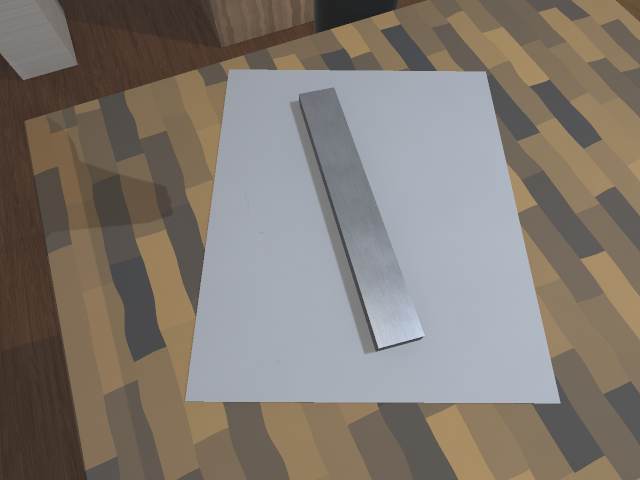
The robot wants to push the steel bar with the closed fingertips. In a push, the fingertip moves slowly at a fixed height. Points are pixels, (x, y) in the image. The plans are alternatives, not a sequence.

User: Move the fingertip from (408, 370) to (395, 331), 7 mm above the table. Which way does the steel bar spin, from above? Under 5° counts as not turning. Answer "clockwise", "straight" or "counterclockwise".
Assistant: straight

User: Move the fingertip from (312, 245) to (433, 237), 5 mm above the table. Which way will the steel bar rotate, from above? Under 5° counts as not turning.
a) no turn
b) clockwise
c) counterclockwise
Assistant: c

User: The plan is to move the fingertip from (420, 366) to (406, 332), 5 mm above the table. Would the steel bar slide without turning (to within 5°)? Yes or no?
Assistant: Yes
